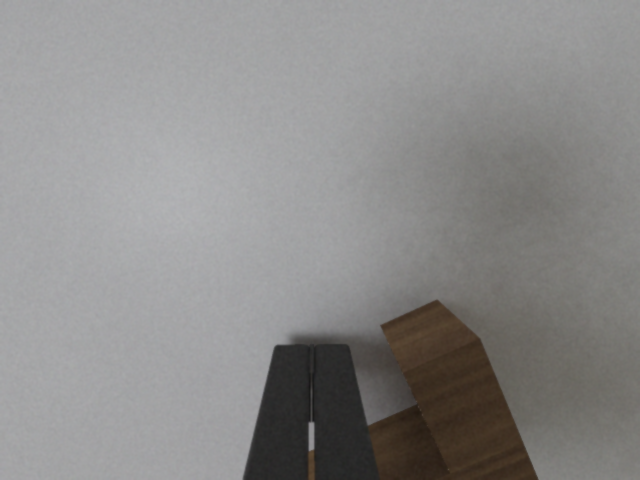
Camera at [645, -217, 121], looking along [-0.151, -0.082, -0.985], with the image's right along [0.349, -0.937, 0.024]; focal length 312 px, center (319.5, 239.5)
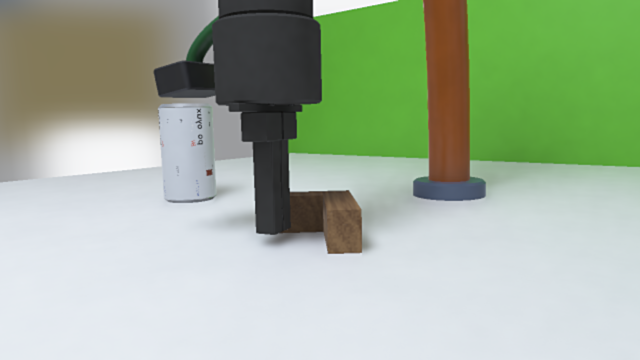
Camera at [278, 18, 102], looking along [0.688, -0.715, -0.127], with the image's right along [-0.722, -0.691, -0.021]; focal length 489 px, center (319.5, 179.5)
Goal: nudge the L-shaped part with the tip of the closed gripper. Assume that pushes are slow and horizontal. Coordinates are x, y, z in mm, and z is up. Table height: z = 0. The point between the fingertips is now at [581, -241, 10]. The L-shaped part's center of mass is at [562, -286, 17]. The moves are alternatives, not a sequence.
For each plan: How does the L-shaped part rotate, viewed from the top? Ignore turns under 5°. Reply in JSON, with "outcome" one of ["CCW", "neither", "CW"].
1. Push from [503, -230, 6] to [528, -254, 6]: {"outcome": "neither"}
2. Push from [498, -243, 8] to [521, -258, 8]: {"outcome": "neither"}
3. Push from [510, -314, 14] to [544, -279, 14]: {"outcome": "CW"}
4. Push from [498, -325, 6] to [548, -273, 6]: {"outcome": "CW"}
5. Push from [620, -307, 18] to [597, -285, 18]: {"outcome": "CCW"}
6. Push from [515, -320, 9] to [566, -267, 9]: {"outcome": "CW"}
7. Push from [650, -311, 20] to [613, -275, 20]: {"outcome": "CCW"}
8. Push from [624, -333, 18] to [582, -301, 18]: {"outcome": "neither"}
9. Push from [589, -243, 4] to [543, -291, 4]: {"outcome": "CCW"}
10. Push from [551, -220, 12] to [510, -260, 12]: {"outcome": "CCW"}
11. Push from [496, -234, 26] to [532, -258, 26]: {"outcome": "neither"}
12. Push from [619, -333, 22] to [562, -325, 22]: {"outcome": "CW"}
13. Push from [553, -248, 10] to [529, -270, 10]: {"outcome": "CCW"}
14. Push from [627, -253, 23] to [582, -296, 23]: {"outcome": "CW"}
